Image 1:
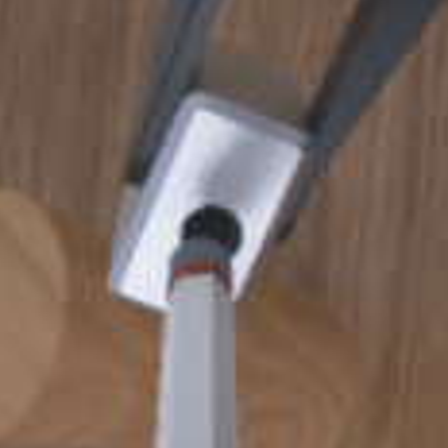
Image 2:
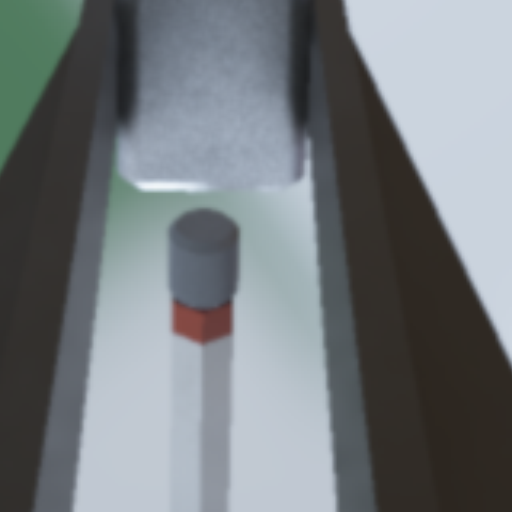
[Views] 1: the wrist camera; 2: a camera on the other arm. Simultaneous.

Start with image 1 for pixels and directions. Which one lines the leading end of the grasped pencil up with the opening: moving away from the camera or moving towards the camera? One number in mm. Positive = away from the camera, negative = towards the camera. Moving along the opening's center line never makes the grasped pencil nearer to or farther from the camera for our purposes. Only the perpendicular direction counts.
+1.3
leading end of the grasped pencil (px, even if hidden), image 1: (200, 265)
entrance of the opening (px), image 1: (211, 235)
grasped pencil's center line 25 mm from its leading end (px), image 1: (199, 330)
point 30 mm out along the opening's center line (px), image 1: (211, 306)
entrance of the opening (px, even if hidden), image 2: (221, 107)
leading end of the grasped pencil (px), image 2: (204, 225)
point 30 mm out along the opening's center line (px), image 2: (217, 306)
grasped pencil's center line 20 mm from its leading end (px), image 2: (202, 352)
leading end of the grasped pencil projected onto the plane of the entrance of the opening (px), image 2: (206, 109)
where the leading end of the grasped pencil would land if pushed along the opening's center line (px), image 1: (201, 227)
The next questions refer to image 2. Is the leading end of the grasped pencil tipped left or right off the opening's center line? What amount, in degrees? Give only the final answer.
0.0 degrees
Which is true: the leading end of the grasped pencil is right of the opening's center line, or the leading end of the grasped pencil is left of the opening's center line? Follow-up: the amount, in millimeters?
2.0 mm left
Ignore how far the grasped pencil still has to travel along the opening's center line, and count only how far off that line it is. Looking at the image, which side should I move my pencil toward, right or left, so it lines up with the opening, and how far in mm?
Right, 2.0 mm
